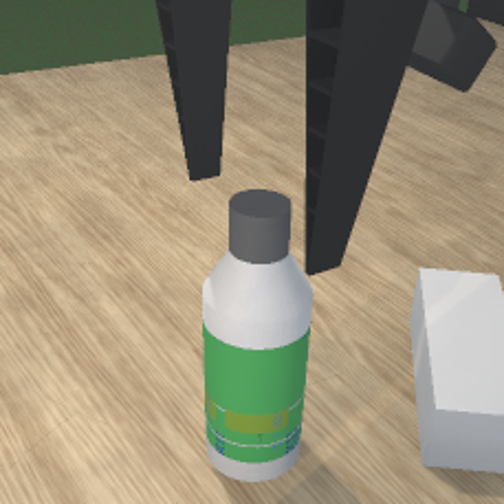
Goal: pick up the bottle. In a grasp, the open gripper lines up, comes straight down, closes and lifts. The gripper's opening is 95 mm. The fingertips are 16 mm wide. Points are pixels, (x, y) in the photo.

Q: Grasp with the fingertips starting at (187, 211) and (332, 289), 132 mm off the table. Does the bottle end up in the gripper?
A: Yes.
